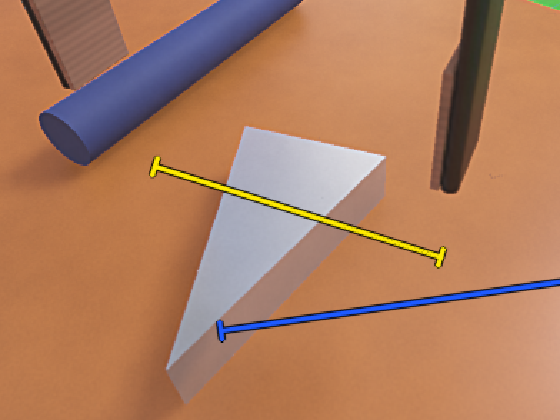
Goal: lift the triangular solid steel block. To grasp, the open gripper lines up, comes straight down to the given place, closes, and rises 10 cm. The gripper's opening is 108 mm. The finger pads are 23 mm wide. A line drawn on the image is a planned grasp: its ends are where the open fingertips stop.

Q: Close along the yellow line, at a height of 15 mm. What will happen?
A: It's held firmly, and lifts cleanly.
